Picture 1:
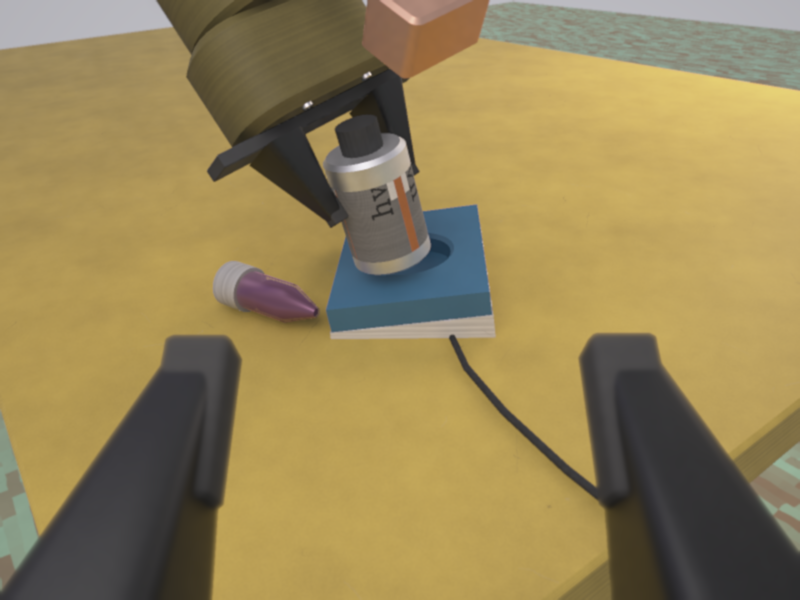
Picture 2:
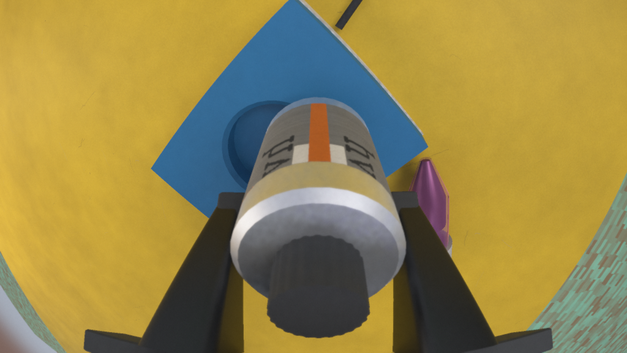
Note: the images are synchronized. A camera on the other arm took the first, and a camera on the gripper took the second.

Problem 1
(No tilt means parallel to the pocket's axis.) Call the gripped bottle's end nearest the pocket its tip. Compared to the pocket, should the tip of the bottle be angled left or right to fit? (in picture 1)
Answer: Left.
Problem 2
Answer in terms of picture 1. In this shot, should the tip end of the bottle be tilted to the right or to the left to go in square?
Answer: It should be tilted to the left.
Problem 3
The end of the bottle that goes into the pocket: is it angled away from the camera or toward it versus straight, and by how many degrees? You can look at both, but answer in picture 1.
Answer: Away from the camera, 2°
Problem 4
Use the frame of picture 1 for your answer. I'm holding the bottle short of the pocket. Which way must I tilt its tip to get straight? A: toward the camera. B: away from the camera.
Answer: A
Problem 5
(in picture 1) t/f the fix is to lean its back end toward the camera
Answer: false
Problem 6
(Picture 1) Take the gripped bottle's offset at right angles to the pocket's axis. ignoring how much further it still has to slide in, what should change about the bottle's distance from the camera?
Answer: make it farther
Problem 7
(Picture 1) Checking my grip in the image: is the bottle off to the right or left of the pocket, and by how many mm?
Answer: Left, 8.1 mm
